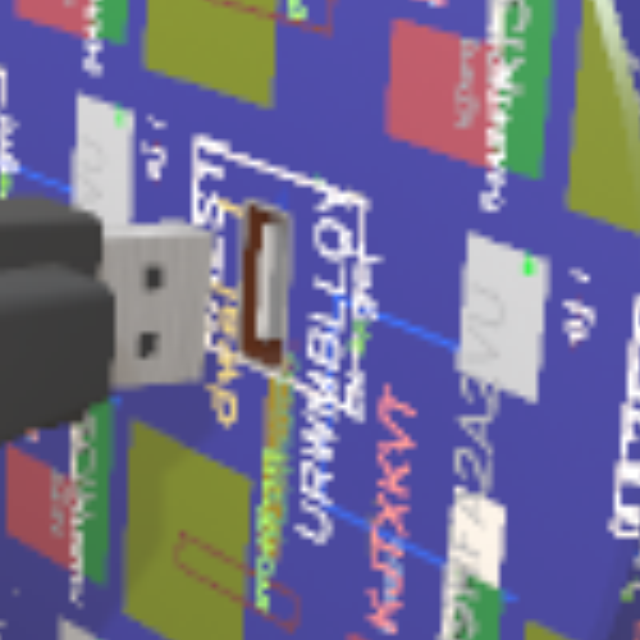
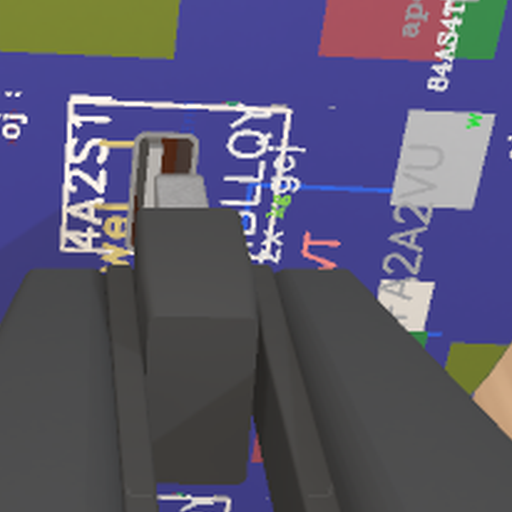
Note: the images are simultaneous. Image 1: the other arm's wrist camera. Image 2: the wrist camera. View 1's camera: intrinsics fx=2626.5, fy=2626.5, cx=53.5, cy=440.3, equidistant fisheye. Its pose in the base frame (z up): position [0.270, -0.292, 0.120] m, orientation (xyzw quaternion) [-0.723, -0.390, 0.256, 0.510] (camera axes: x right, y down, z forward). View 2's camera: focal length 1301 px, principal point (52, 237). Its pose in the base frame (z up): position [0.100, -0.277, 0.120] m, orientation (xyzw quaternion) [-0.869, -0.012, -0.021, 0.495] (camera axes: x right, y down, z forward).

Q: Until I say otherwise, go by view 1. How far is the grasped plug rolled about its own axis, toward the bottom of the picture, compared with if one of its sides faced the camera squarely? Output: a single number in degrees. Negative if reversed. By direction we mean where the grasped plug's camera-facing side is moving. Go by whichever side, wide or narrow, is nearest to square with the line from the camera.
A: 15

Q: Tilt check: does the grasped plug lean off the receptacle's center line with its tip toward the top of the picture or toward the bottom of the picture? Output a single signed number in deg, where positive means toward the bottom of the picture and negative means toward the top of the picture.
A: 5

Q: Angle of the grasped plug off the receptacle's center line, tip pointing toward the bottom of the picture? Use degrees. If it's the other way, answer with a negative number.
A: 5

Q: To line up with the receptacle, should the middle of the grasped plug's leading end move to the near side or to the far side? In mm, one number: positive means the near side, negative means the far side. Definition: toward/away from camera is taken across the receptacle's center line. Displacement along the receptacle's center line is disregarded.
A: -0.9

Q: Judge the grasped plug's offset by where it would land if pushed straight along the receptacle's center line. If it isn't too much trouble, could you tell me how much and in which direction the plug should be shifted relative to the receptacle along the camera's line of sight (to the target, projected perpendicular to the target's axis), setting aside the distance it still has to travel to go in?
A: 0.9 mm away from the camera

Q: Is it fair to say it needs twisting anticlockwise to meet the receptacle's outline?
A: No

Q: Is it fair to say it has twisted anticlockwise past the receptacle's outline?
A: Yes
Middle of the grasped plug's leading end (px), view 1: (193, 300)
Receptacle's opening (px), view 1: (263, 287)
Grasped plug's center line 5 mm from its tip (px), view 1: (141, 304)
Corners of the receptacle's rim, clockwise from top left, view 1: (247, 203), (288, 218), (280, 371), (239, 353)
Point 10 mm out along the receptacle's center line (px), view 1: (164, 305)
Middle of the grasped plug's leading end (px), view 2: (176, 231)
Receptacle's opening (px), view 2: (161, 194)
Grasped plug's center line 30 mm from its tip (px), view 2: (198, 402)
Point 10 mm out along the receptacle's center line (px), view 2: (168, 245)
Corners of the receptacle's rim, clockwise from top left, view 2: (140, 136), (194, 138), (181, 249), (129, 247)
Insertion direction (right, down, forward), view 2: [0.00, -0.51, 0.86]
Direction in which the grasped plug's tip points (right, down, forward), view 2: [0.03, -0.43, 0.90]
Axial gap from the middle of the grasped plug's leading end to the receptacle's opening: 7.7 mm
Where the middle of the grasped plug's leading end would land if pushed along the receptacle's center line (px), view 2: (169, 192)
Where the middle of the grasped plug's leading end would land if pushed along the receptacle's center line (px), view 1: (270, 286)

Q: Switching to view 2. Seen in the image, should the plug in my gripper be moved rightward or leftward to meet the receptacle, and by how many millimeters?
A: Leftward, 0.9 mm

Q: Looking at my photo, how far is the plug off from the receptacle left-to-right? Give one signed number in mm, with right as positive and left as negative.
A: +0.9 mm
